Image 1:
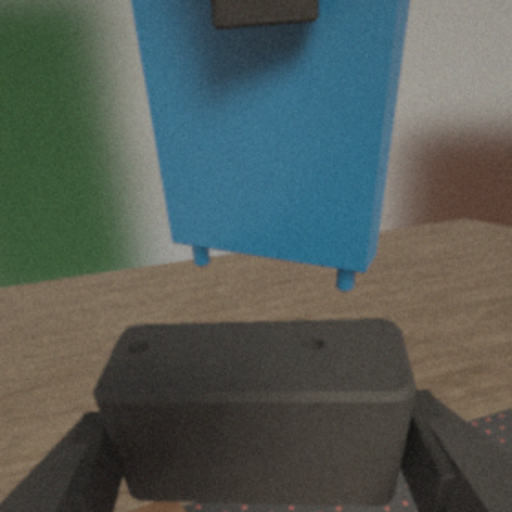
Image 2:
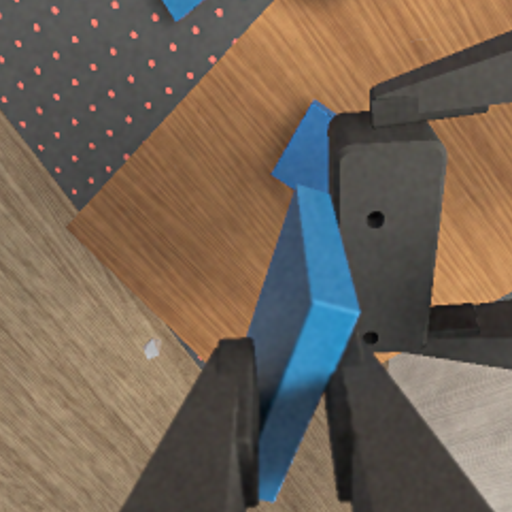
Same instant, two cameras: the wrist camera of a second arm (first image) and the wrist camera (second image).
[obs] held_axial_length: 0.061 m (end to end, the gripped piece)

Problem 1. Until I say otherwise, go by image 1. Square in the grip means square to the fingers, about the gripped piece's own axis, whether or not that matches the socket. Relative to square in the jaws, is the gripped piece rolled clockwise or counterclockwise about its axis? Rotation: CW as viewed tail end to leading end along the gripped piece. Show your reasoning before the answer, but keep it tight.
Across its leading end, its midline runs from (195, 262) to (353, 289)
Square in the fingers, that would run from (185, 277) to (356, 273)
So it's rolled about 21° clockwise
Answer: clockwise
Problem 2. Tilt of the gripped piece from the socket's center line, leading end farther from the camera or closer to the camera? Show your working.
If it were straight, the gripped piece would be seen about 64° from end-on
It's seen about 62° from end-on
Its tail end leans 64 - 62 = 2° closer to the camera, so its leading end points farther from the camera
Answer: farther
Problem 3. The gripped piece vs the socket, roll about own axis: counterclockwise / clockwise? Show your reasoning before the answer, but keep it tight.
Across its leading end, its midline runs from (195, 262) to (353, 289)
Matched to the socket, that would run from (185, 277) to (356, 273)
So it's rolled about 21° clockwise
Answer: clockwise
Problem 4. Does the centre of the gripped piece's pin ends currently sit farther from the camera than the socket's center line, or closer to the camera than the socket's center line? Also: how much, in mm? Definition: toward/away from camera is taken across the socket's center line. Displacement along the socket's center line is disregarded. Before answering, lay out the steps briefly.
Image 1: leading end at (269, 275), socket at (223, 345)
Image 2: leading end at (281, 264), socket at (372, 283)
Let g be the gap along the axis, d the offset away from image 1's camera, and s the offset to the right in image 1
s ≈ 11.6 mm
In image 1 it looks 15.1 mm out along the axis: 0.84 g + 0.54 d - 0.04 s = 15.1
In image 2 it looks -22.2 mm across the axis (right is positive): -0.99 d + 0.11 s = -22.2
Solving: g = 3.3 mm, d = 23.7 mm
Answer: 23.7 mm farther
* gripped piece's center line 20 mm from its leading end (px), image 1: (267, 187)
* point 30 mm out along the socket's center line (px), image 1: (204, 195)
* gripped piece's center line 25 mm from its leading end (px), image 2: (284, 312)
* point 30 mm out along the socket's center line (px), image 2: (386, 345)
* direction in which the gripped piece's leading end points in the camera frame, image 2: [-0.03, -0.59, 0.81]
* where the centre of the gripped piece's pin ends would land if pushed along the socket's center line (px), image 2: (282, 259)
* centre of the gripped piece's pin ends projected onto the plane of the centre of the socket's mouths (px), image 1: (270, 287)
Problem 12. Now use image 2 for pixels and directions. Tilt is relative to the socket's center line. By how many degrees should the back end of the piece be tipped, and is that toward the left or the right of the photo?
2°, toward the left.
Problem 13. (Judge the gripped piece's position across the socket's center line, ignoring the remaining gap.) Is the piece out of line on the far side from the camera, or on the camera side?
On the camera side, 10.7 mm.
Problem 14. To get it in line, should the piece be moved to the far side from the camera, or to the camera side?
To the far side from the camera, 10.7 mm.
